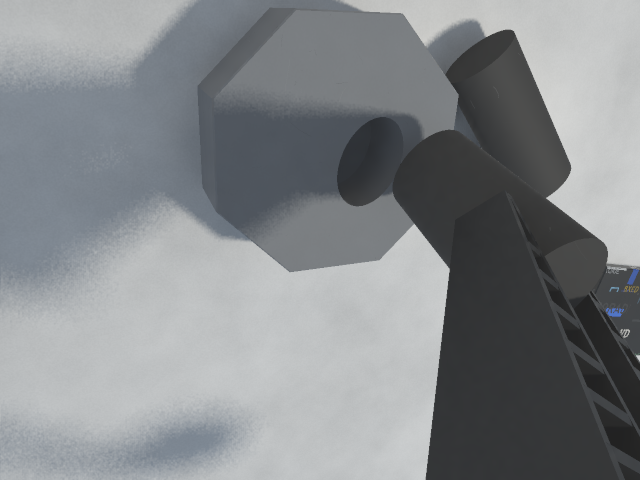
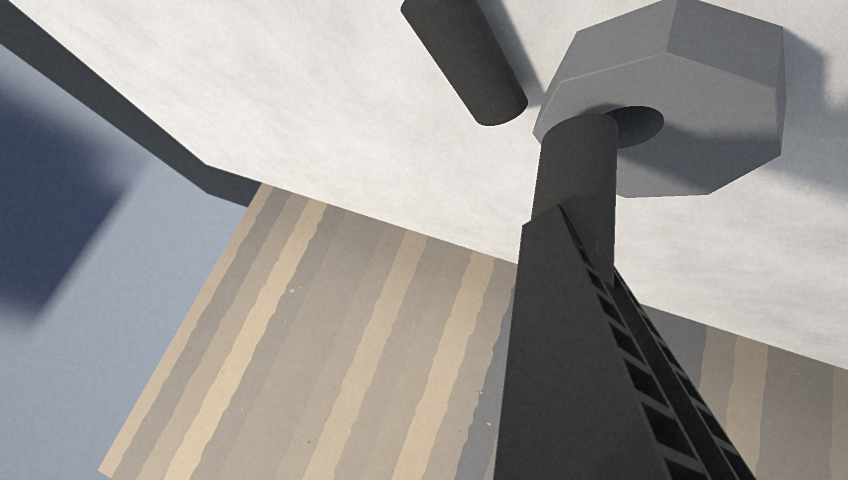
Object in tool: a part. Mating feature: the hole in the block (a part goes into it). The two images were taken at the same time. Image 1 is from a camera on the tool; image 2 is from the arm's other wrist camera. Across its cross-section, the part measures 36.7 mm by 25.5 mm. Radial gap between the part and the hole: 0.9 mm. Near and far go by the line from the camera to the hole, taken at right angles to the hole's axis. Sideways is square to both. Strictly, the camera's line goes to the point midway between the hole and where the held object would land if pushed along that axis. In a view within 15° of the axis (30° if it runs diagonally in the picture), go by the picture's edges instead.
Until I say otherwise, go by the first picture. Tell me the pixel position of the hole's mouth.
(370, 162)

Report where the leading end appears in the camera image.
(429, 169)

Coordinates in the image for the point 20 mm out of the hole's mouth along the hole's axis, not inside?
(393, 176)

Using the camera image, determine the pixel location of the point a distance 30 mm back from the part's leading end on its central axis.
(464, 204)

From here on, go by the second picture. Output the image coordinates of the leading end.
(577, 136)

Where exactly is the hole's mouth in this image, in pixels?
(622, 129)

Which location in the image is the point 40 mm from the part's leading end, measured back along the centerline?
(571, 204)

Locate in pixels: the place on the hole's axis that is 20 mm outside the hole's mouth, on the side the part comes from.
(614, 162)

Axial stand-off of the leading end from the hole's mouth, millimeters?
13.1 mm

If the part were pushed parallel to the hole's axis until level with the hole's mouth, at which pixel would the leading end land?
(583, 115)

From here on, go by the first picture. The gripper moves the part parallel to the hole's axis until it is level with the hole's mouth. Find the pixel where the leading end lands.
(413, 161)

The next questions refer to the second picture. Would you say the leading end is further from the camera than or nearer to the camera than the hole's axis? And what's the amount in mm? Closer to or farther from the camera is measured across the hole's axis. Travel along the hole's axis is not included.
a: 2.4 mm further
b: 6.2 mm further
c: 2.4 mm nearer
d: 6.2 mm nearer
d

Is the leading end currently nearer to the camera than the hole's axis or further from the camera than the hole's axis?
nearer

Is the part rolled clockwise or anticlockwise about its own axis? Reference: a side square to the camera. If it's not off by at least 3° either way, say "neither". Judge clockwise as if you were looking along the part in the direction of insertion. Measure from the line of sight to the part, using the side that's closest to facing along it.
anticlockwise

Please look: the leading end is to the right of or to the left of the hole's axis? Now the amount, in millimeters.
left, 19.1 mm

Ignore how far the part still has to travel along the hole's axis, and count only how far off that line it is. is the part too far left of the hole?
yes

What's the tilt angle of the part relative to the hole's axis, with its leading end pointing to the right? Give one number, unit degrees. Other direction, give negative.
-9

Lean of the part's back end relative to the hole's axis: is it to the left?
no

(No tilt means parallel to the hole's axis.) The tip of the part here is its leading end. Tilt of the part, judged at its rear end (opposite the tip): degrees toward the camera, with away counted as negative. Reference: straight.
6°

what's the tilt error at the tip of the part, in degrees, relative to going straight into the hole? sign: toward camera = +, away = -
-6°

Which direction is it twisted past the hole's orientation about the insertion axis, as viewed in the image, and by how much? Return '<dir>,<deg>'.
clockwise,14

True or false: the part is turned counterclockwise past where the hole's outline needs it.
False
